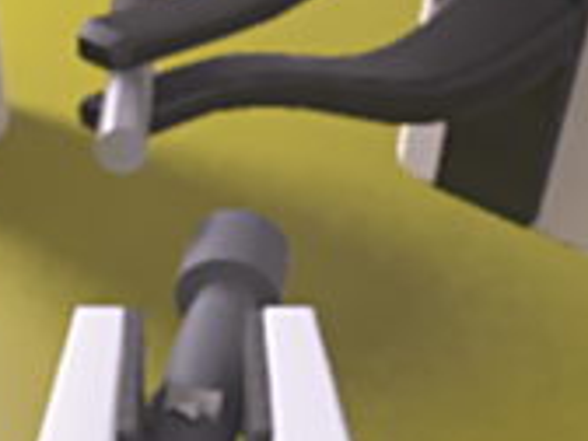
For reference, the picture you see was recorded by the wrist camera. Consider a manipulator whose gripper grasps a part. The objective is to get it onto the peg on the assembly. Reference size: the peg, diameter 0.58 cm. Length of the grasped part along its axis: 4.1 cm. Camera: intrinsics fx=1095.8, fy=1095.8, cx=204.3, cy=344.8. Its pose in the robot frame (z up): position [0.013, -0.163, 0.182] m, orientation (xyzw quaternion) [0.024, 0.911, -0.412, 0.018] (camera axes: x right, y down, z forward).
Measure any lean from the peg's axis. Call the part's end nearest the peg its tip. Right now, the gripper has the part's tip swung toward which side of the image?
Right

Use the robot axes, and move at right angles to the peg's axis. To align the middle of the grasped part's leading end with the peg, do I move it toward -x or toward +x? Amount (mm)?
+x, 12.9 mm

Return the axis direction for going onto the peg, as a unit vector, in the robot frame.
[-0.02, -1.00, -0.08]

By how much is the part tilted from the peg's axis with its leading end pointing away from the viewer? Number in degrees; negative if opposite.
-5

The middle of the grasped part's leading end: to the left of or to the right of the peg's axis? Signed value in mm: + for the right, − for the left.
+13.7

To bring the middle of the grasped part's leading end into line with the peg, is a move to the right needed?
No

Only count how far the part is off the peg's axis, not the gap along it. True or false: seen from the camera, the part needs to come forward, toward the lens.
True

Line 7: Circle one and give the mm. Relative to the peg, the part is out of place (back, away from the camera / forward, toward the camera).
Back, away from the camera, 8.6 mm

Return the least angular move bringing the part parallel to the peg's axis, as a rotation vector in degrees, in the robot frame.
[4, -1, 10]

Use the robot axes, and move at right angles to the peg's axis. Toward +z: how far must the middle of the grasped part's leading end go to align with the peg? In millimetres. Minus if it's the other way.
+9.7

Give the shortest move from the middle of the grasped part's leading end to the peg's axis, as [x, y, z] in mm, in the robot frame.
[12.9, -1.1, 9.7]
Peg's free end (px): (121, 150)
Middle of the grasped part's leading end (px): (240, 250)
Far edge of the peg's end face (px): (121, 173)
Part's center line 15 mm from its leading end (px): (218, 335)
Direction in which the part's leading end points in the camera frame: [0.17, -0.65, 0.74]
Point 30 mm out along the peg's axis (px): (103, 298)

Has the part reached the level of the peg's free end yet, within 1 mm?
No
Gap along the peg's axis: 7.0 mm
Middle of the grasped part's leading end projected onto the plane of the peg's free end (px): (238, 219)
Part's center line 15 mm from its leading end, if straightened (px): (244, 327)
